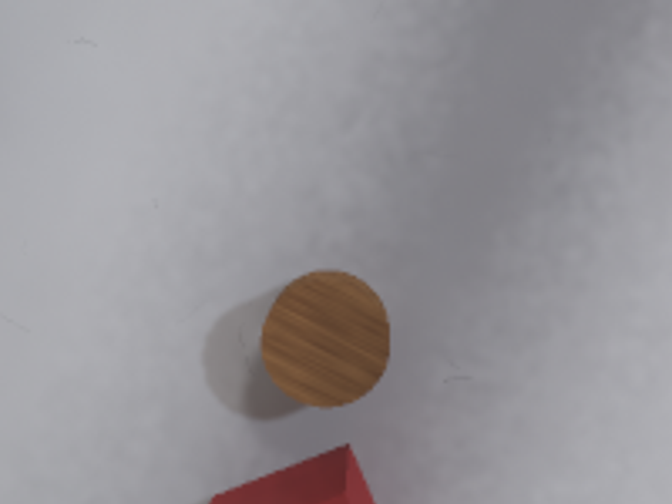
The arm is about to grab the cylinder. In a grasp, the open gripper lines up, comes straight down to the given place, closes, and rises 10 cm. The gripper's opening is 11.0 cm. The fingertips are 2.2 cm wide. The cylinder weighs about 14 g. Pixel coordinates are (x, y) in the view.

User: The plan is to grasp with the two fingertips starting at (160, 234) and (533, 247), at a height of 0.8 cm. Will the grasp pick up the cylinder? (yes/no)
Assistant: no
